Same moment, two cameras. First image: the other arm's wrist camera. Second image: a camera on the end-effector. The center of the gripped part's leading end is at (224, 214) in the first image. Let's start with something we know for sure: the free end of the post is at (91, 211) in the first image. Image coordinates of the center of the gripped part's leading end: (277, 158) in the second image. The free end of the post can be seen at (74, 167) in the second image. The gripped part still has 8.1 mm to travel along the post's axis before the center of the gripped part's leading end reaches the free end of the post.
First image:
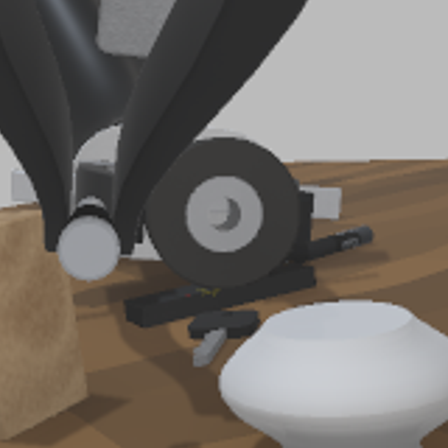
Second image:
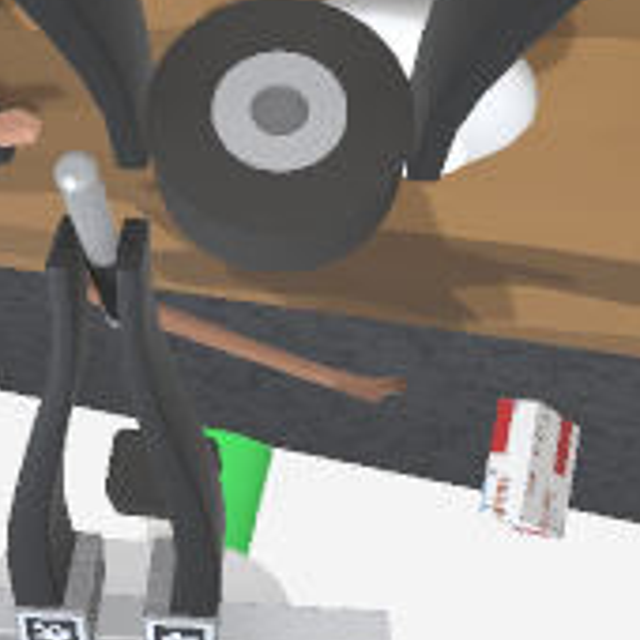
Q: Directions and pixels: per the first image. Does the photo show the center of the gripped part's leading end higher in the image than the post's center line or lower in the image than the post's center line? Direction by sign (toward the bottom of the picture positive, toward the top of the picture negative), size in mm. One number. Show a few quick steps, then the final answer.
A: Leading end at (224, 214), post at (91, 211)
Gap along the axis ≈ 8.1 mm
Pushed straight on, it lands at (229, 217)
Its miss has a component of 5.0 px toward the bottom of the picture
Scale that way ≈ 4.24 px/mm
Offset = 5.0 / 4.24 = 1.2 mm
Answer: 1.2

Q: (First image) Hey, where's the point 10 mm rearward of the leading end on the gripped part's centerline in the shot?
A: (218, 211)

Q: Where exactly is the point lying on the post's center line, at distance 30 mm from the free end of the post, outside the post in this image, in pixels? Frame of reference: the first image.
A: (91, 203)

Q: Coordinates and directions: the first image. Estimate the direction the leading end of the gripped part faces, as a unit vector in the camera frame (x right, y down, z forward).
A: [-0.04, 0.10, -0.99]

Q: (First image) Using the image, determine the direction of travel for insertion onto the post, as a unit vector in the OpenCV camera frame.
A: [-0.04, 0.10, -0.99]

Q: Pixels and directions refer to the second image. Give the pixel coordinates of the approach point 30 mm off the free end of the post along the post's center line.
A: (41, 75)

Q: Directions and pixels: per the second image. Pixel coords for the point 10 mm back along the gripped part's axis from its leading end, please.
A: (278, 128)

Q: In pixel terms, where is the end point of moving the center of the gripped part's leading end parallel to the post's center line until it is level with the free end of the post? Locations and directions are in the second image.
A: (276, 179)
